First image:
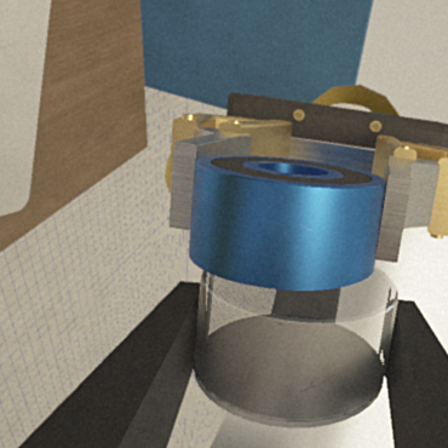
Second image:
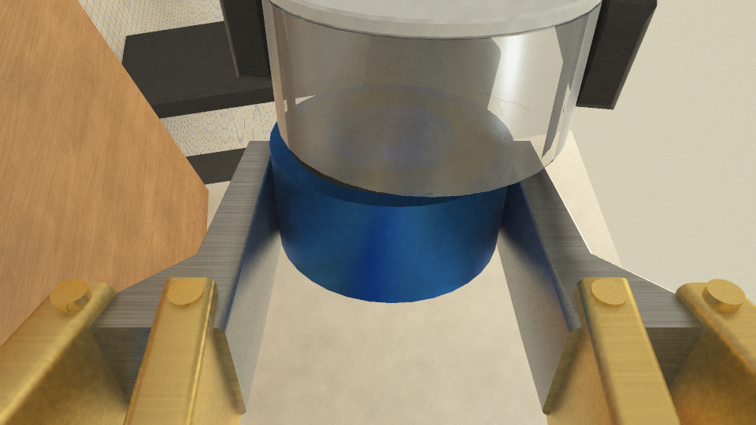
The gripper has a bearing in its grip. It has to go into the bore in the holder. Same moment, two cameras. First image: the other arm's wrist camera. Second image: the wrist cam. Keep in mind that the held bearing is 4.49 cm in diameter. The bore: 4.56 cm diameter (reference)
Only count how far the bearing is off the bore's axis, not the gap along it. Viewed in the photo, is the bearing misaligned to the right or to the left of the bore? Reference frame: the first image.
Left

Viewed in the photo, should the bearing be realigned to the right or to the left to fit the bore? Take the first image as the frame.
Right

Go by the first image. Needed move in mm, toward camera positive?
-2.1 mm

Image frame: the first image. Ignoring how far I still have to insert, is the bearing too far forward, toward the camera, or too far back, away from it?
It's too far forward.

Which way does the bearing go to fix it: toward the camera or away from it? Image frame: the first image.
Away from the camera, 2.1 mm.
